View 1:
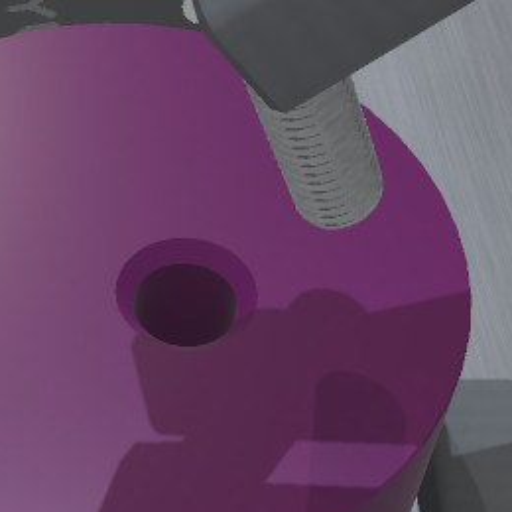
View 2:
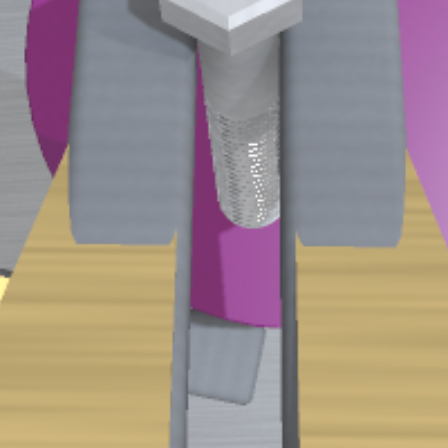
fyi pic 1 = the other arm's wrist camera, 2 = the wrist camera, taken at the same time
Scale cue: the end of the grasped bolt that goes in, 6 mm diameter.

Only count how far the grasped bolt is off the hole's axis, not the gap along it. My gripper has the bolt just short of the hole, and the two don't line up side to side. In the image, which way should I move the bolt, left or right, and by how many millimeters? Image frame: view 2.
Right, 1.0 mm

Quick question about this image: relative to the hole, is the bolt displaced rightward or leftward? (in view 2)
It's displaced leftward.

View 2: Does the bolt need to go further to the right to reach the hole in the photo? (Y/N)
Y

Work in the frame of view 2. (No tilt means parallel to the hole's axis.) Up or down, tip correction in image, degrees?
Up 21°

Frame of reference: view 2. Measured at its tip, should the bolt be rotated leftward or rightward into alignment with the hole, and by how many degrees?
Leftward, 3°

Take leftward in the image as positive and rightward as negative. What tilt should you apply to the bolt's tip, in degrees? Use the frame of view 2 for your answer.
3°

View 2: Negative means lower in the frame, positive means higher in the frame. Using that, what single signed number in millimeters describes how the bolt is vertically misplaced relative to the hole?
-9.3 mm

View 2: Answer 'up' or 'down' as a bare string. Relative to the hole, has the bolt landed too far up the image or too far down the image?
down

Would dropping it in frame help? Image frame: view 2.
No
